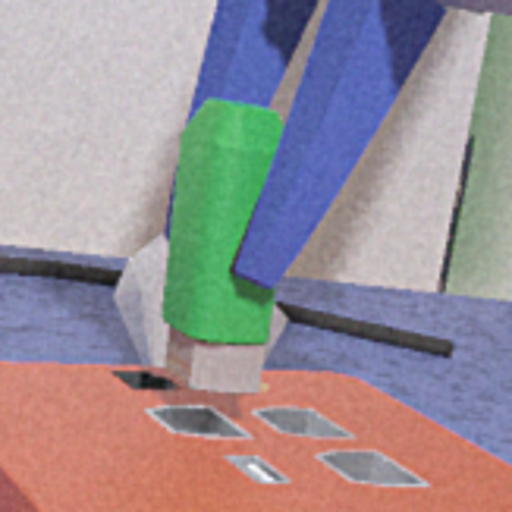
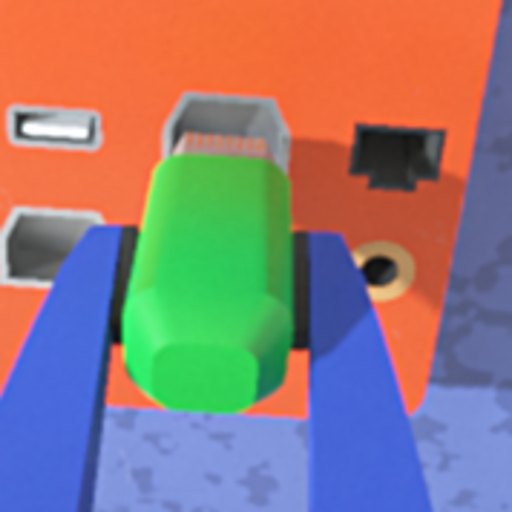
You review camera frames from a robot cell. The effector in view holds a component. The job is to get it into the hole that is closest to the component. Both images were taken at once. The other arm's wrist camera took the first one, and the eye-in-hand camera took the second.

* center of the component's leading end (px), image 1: [207, 380]
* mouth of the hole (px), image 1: [195, 421]
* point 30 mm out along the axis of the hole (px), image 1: [215, 257]
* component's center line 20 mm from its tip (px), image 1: [221, 270]
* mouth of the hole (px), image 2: [226, 140]
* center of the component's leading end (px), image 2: [223, 173]
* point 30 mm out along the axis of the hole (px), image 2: [216, 245]
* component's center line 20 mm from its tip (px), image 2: [216, 246]
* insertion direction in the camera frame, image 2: [0.01, -0.52, 0.86]
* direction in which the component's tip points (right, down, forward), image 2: [0.01, -0.52, 0.86]
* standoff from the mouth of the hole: 7.8 mm
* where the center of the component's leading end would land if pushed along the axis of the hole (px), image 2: [225, 148]
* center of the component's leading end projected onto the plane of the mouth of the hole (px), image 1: [202, 421]
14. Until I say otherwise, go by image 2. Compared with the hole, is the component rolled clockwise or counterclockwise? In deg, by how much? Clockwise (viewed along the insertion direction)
0.0°
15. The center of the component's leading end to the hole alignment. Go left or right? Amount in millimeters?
0.0 mm
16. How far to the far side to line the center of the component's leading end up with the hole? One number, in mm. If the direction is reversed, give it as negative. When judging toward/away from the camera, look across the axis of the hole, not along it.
-1.5
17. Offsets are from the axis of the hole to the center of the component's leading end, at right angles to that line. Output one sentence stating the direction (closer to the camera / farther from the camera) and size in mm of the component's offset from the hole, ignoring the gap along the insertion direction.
The component is 1.5 mm farther from the camera.
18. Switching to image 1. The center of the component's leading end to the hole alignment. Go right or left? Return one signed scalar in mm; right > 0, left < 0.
-1.4
